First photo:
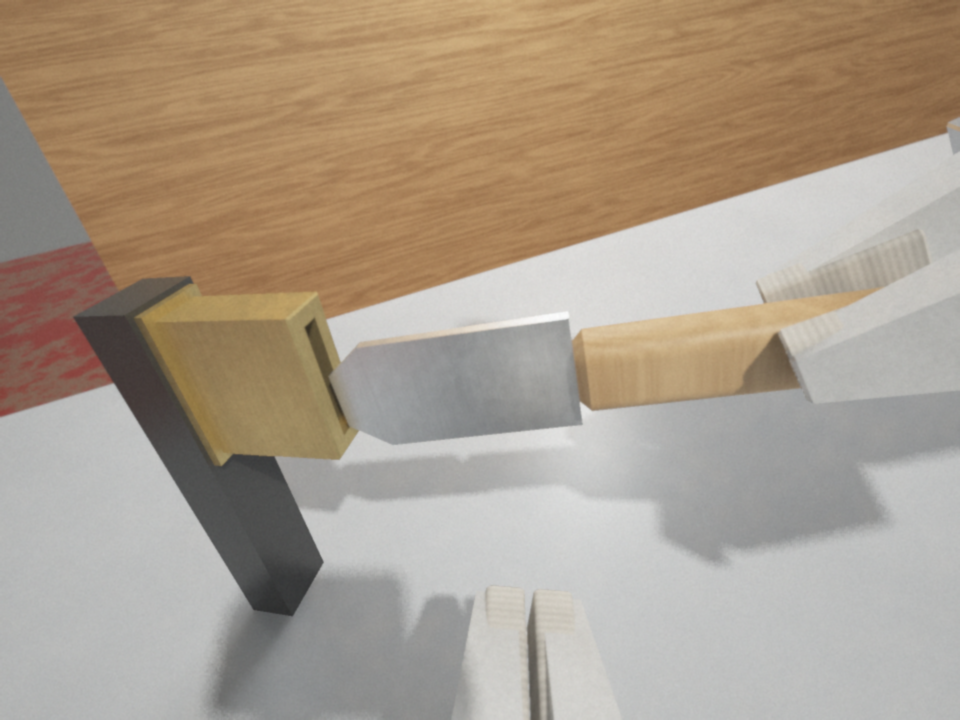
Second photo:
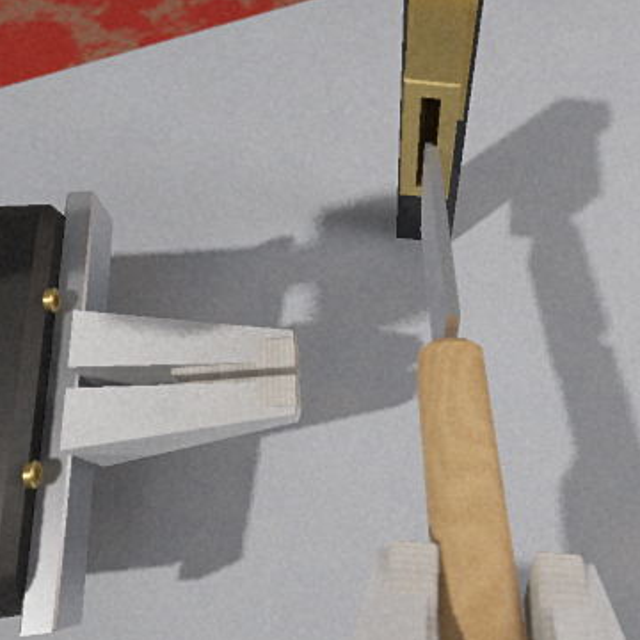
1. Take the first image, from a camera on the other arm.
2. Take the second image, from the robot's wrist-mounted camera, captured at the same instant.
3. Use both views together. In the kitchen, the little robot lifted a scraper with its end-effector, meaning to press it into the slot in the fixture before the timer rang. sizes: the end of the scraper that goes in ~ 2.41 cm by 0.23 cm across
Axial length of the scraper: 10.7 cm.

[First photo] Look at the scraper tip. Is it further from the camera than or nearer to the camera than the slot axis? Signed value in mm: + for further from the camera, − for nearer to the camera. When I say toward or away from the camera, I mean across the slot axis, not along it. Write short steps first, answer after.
The first photo: tip at (340, 400), slot at (330, 379)
The second photo: tip at (426, 165), slot at (427, 145)
Let g be the gap along the axis, d the offset away from the first photo's camera, and s the offset downward in the first photo
s ≈ 4.3 mm
In the first photo it looks 2.1 mm out along the axis: 0.84 g + 0.54 d - 0.01 s = 2.1
In the second photo it looks 0.2 mm across the axis (right is positive): 0.83 d - 0.56 s = 0.2
Solving: g = 0.5 mm, d = 3.1 mm
Answer: +3.1
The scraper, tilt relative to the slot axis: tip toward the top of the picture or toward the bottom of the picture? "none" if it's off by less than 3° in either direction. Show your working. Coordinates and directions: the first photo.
Tip at (340, 400)
50 mm back along its center line: (587, 370)
If it were straight, that would be at (588, 407)
The difference has a component of 37.4 px toward the top of the picture
At about 5.48 px/mm, that's 37.4 / 5.48 = 6.8 mm
Its back end leans asin(6.8 / 50) = 8° that way, so its tip points toward the bottom of the picture
Answer: down
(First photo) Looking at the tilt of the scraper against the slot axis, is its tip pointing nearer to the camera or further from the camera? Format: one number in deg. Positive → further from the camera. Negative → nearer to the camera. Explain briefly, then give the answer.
If it were straight, the scraper would be seen about 59° from end-on
It's seen about 65° from end-on
Its back end leans 65 - 59 = 6° further from the camera, so its tip points nearer to the camera
Answer: -6
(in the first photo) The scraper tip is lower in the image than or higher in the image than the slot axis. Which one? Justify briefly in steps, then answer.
Tip at (340, 400), slot at (330, 379)
Gap along the axis ≈ 0.5 mm
Pushed straight in, it lands at (337, 400)
Its miss has a component of 21.2 px toward the bottom of the picture
Scale that way ≈ 4.96 px/mm
Offset = 21.2 / 4.96 = 4.3 mm
Answer: lower
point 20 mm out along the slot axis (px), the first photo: (423, 380)
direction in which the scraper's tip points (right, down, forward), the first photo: [-0.98, 0.13, 0.18]
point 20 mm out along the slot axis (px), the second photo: (418, 218)
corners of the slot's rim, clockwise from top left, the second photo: (421, 96), (441, 98), (432, 188), (415, 186)
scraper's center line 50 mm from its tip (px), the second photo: (449, 366)
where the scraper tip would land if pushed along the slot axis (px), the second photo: (426, 163)
